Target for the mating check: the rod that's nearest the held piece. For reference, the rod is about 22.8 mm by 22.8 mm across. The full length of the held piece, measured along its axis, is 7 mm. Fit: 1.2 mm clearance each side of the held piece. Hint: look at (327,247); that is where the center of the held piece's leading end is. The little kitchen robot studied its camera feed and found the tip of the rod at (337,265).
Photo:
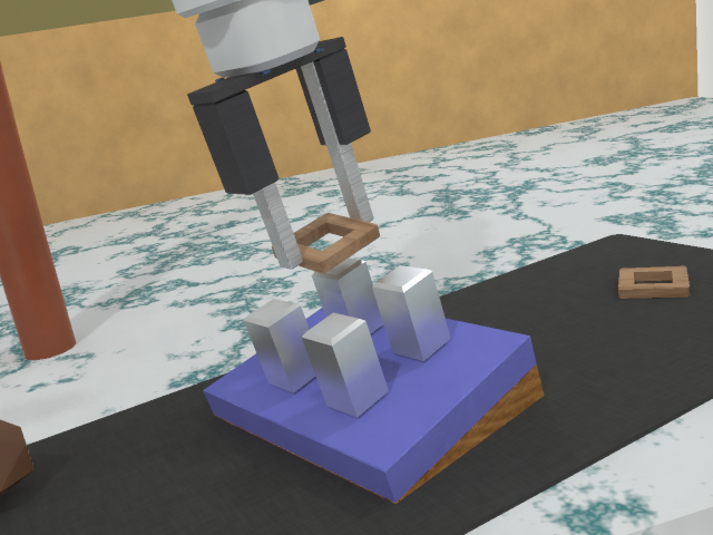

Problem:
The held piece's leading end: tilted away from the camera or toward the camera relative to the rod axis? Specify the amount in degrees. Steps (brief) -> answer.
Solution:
If it were straight, the held piece would be seen about 70° from end-on
It's seen about 64° from end-on
Its tail end leans 70 - 64 = 6° toward the camera, so its leading end points away from the camera
Answer: Away, 6 degrees
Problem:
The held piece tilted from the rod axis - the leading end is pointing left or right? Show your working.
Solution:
Leading end at (327,247)
10 mm back along its center line: (322,231)
If it were straight, that would be at (321,231)
The difference has a component of 0.7 px right
At about 1.79 px/mm, that's 0.7 / 1.79 = 0.4 mm
Its tail end leans asin(0.4 / 10) = 2° that way, so its leading end points left
Answer: Left
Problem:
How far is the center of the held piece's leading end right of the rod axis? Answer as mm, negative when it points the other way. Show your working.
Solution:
Leading end at (327,247), rod at (337,265)
Gap along the axis ≈ 11.4 mm
Pushed straight on, it lands at (333,264)
Its miss has a component of 3.9 px left
Scale that way ≈ 1.76 px/mm
Offset = 3.9 / 1.76 = 2.2 mm
Answer: -2.2
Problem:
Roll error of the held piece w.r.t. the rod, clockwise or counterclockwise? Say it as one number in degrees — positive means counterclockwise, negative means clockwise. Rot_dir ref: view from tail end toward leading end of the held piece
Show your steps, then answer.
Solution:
Across its leading end, its midline runs from (297,265) to (355,229)
Matched to the rod, that would run from (298,266) to (354,228)
So it's rolled about 2° clockwise
Answer: -2
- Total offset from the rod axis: 3.7 mm
